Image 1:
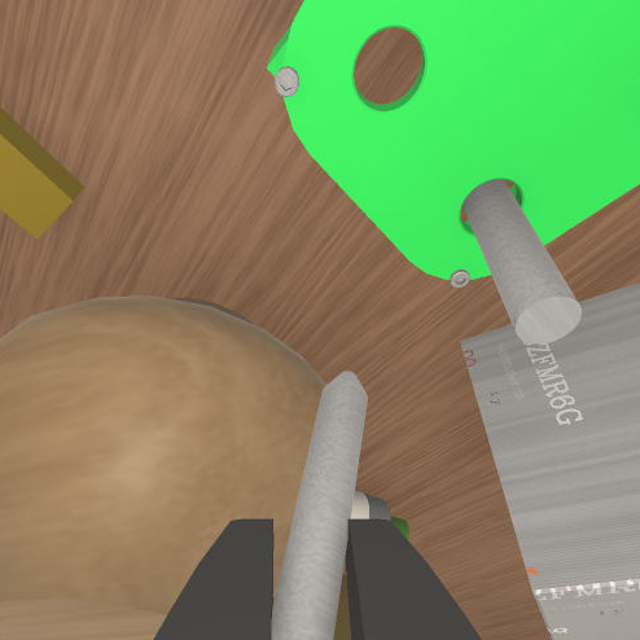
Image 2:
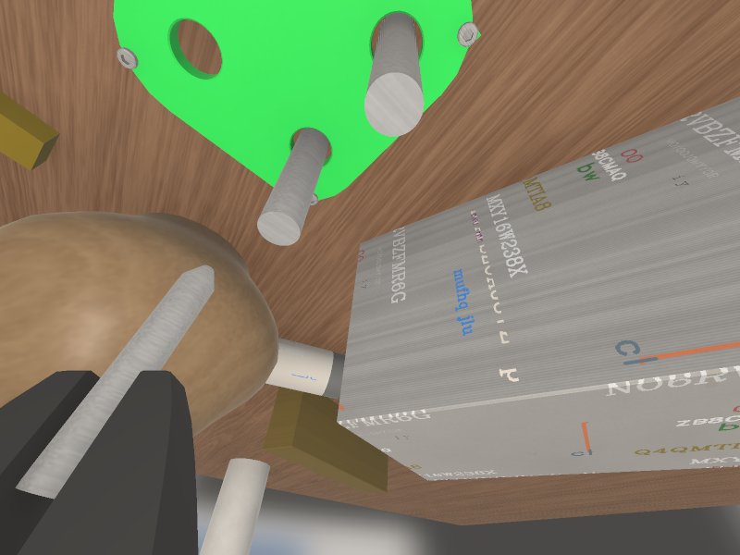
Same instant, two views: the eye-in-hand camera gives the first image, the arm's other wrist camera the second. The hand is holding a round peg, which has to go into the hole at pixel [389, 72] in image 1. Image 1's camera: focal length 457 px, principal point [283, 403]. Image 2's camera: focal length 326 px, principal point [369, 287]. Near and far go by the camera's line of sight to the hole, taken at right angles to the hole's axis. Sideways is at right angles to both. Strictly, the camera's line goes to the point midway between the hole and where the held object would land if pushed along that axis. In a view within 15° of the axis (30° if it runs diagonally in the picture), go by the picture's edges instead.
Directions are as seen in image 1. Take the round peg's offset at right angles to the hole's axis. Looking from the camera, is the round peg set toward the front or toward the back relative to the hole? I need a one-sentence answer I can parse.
It is set toward the back.

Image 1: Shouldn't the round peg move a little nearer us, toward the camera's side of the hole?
Yes

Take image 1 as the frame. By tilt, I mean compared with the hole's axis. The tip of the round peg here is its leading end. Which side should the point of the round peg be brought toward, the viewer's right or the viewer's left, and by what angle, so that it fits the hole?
The viewer's left, 9°

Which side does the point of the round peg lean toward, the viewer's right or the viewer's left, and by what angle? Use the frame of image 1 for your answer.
The viewer's right, 9°

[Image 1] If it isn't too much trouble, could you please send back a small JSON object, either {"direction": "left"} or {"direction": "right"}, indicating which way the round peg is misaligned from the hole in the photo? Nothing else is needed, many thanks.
{"direction": "left"}

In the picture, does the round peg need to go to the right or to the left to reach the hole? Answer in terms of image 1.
It needs to go to the right.
